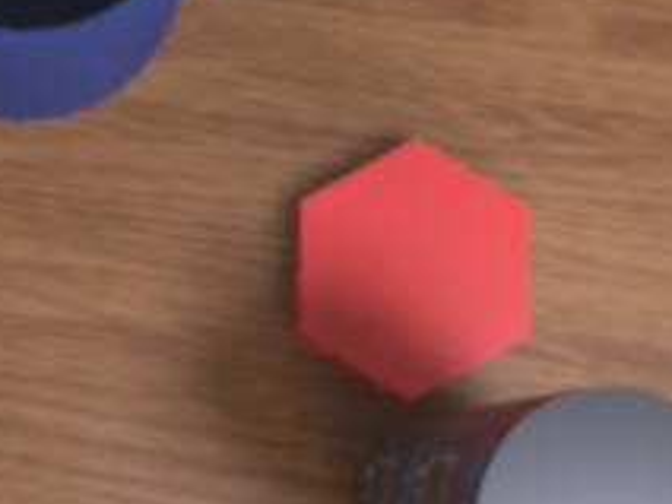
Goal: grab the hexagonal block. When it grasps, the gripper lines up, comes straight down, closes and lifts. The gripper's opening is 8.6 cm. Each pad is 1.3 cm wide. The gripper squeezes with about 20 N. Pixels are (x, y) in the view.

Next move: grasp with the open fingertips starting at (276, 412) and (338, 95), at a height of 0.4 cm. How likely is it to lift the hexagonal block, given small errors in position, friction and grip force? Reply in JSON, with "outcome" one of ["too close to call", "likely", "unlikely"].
{"outcome": "too close to call"}
